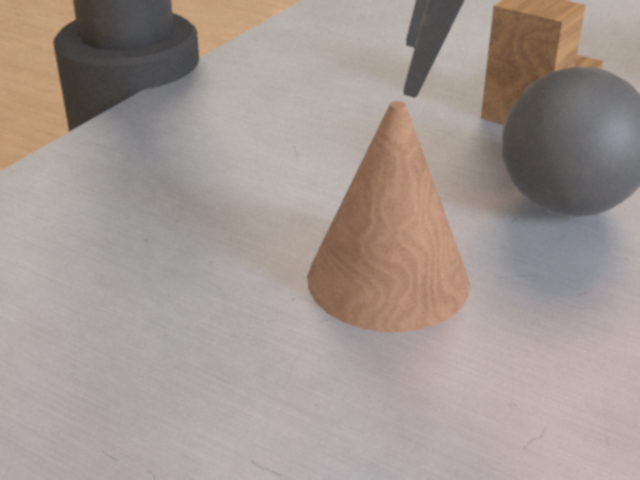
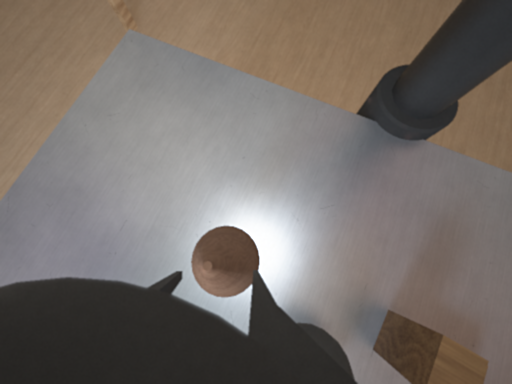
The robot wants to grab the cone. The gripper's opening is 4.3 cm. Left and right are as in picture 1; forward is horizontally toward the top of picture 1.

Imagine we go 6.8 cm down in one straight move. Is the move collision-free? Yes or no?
No
